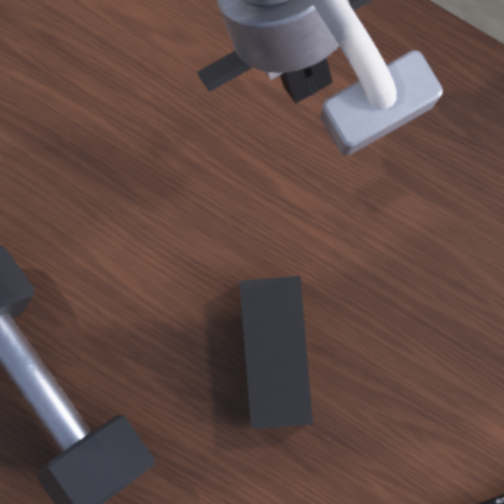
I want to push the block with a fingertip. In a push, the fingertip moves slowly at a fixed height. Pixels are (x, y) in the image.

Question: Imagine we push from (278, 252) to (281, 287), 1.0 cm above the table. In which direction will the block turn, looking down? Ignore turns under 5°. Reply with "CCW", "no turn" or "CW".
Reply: no turn
